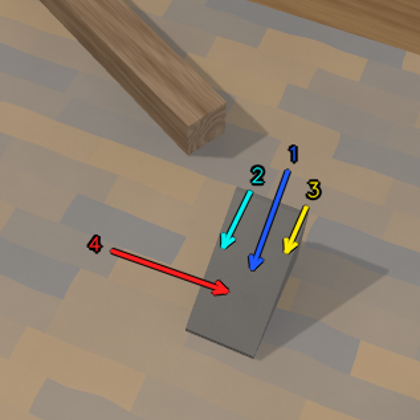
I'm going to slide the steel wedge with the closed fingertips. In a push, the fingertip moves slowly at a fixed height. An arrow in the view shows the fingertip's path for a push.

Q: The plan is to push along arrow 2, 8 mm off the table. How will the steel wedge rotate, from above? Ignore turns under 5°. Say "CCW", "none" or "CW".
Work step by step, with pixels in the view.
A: The push goes from (250, 192) to (223, 246).
In the view, it goes mostly down.
The center of mass is at (251, 265). Projected to the push's height, it's at (250, 271).
The push's line passes left of the center of mass.
Pushing down, left of the center of mass, turns it counterclockwise.
Answer: CCW
